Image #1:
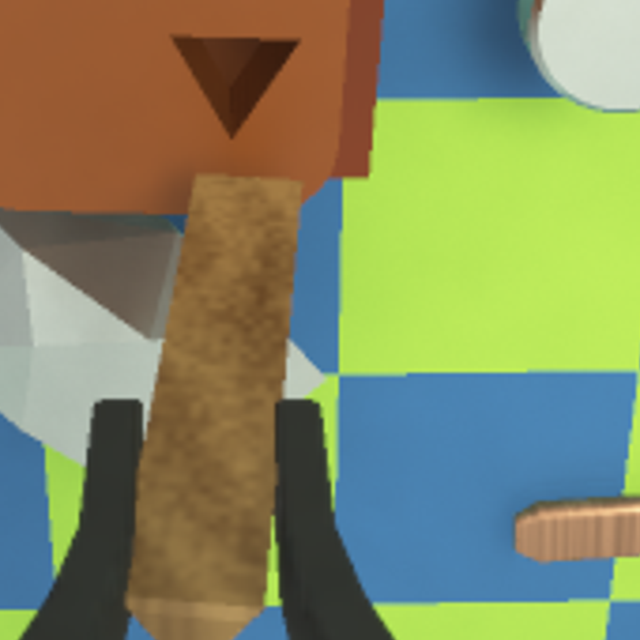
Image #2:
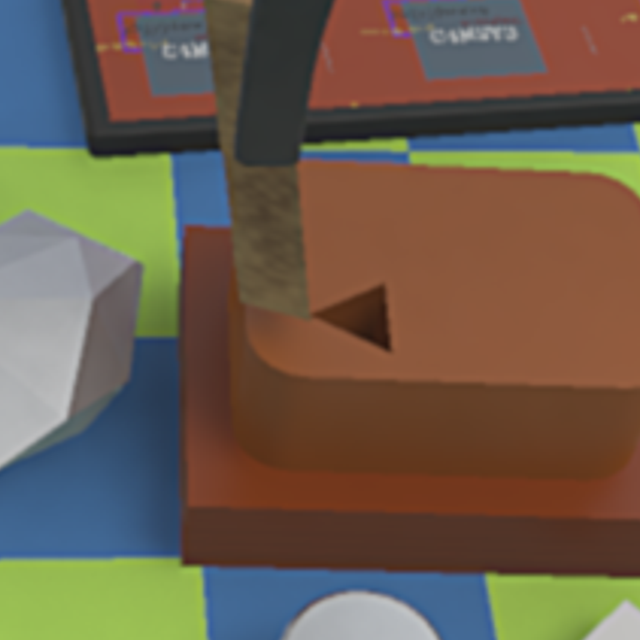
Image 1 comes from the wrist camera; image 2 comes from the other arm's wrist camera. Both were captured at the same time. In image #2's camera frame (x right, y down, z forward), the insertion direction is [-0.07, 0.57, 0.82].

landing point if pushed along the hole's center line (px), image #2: (281, 323)
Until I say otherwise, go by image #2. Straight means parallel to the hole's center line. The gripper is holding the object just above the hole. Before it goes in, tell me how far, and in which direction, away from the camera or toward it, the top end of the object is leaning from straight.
4 degrees, away from the camera
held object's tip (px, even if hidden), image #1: (249, 197)
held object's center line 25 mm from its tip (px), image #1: (228, 351)
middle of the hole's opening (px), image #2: (362, 316)
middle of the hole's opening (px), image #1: (234, 72)
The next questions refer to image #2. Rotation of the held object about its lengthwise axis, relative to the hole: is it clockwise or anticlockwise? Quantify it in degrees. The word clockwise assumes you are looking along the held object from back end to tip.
2° anticlockwise
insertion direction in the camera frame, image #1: [0.00, -0.40, 0.92]
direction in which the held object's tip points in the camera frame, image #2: [0.11, 0.65, 0.75]
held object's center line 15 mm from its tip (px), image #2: (278, 227)
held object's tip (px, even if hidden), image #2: (285, 300)
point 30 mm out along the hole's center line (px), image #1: (240, 196)
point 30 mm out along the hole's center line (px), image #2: (392, 183)
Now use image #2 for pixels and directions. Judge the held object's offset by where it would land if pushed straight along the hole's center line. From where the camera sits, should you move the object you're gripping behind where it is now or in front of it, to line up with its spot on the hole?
Behind
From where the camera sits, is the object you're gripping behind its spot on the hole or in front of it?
In front
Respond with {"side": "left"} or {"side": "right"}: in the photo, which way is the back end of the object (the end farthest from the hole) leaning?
{"side": "left"}
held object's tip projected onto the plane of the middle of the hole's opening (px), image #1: (248, 174)
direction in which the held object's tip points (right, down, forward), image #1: [0.11, -0.55, 0.83]
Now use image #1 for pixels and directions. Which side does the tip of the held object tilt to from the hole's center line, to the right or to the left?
right
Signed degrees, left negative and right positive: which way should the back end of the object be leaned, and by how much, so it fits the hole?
+7°
